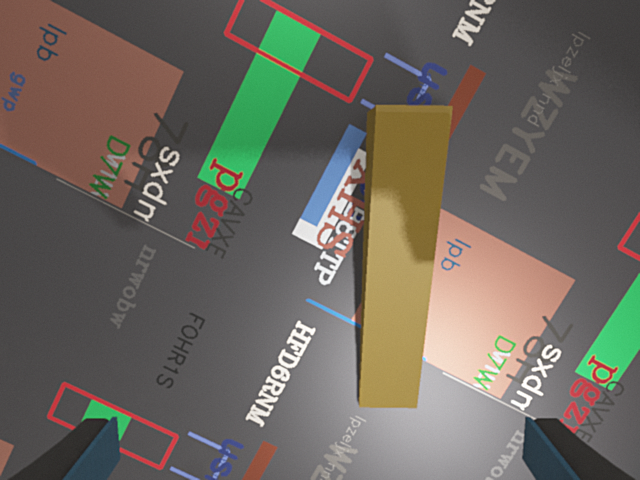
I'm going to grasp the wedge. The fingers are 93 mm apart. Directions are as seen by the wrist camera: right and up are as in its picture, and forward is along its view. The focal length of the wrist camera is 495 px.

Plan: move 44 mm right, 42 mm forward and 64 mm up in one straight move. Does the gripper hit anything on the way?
No
